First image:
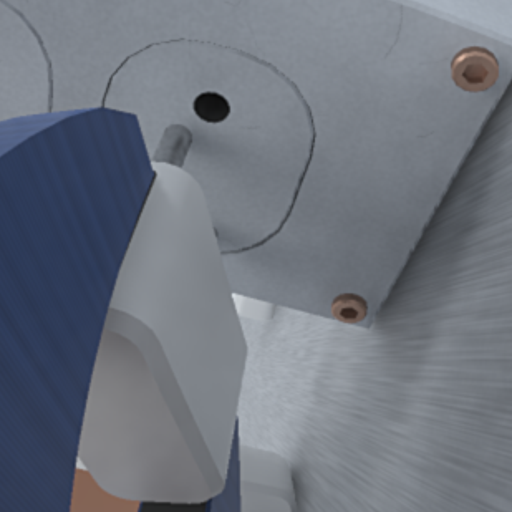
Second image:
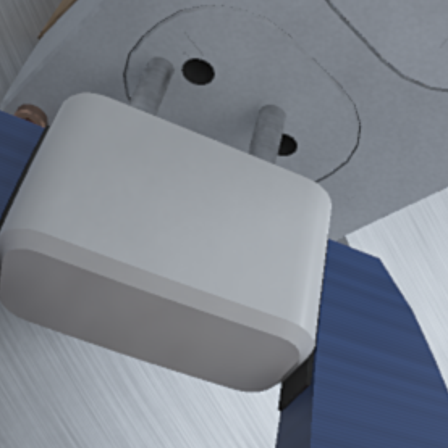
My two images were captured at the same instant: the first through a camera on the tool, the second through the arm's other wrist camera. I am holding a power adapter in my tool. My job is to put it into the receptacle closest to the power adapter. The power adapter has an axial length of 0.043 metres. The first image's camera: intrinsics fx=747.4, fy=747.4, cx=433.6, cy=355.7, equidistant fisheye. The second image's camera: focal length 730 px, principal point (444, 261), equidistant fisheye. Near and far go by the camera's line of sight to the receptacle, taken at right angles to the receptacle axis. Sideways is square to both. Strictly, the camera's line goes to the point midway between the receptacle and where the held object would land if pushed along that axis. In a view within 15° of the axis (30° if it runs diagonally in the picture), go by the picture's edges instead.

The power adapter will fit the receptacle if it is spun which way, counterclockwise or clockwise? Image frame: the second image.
clockwise

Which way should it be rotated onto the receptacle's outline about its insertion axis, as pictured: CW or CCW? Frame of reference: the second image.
CW
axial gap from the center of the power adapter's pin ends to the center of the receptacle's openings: 0.1 mm
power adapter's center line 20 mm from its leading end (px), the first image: (159, 280)
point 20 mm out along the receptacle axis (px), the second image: (214, 203)
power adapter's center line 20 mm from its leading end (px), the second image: (186, 183)
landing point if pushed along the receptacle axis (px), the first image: (192, 184)

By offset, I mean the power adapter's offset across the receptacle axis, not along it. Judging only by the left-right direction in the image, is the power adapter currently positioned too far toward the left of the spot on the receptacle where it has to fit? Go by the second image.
Yes

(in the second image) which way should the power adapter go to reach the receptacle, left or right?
right
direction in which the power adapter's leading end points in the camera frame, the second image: [0.00, -0.79, 0.61]
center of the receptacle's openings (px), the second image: (241, 109)
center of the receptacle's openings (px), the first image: (198, 158)
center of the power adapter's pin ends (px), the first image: (192, 184)

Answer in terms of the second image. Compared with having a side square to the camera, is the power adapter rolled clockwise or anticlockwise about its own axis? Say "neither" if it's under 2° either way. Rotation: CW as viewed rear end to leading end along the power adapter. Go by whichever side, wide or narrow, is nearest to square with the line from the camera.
clockwise
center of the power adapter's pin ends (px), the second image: (217, 89)

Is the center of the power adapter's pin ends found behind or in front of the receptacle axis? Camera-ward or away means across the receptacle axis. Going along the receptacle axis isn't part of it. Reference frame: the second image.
in front

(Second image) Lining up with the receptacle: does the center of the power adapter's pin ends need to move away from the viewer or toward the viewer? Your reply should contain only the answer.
away
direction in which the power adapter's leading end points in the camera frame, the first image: [0.00, -0.79, 0.61]
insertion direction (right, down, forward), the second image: [0.00, -0.79, 0.61]
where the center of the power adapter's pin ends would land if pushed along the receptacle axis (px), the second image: (217, 89)

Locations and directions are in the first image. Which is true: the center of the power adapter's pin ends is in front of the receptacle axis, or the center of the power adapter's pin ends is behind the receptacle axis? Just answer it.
behind

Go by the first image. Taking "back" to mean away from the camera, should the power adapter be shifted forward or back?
forward
